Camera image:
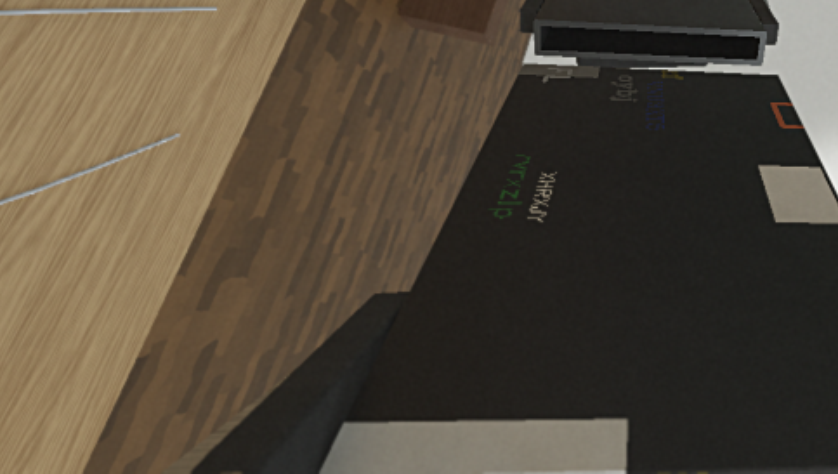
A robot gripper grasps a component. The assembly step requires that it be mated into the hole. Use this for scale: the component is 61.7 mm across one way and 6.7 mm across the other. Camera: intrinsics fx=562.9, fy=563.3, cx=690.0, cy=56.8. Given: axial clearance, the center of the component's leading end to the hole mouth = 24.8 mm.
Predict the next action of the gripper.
It's lined up and straight, so guide it straight in.
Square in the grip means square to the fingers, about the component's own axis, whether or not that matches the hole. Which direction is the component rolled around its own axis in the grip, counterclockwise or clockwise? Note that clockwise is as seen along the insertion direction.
clockwise
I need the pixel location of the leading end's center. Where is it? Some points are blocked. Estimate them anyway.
(652, 81)
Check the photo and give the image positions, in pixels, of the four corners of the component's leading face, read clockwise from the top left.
(523, 62), (778, 74), (774, 98), (524, 88)
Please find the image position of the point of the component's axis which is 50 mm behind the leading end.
(655, 214)
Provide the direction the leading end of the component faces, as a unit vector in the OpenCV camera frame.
[-0.07, -0.40, 0.92]
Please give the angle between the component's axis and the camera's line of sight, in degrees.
26°
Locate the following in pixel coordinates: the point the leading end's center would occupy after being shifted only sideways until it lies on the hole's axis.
(652, 81)
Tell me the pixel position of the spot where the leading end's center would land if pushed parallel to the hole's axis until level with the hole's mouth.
(651, 43)
